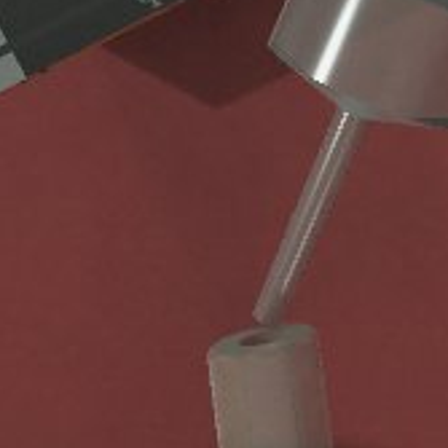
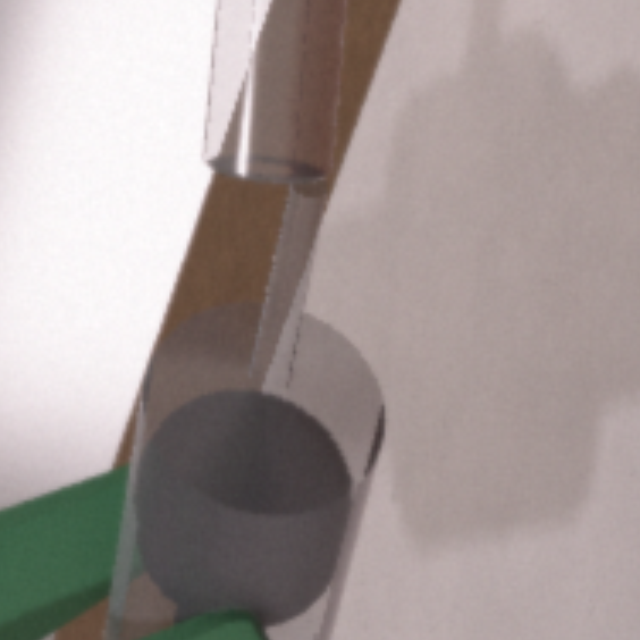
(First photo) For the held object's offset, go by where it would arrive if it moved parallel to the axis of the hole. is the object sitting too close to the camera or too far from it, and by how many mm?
too far from the camera, 3.4 mm
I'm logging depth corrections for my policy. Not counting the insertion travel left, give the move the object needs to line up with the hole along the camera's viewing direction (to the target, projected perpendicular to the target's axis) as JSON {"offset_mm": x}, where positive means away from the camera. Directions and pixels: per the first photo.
{"offset_mm": -3.4}
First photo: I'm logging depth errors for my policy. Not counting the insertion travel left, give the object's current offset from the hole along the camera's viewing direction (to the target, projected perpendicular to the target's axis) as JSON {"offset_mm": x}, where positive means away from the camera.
{"offset_mm": 3.4}
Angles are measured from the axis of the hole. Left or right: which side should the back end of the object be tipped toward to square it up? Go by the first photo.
Left
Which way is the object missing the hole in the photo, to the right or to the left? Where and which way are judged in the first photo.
It's missing it to the right.
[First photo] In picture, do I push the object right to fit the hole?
No
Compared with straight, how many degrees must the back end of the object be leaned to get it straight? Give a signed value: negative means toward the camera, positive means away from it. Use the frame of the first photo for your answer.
+11°
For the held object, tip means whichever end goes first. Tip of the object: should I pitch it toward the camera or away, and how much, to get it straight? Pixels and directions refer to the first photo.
Toward, 11°
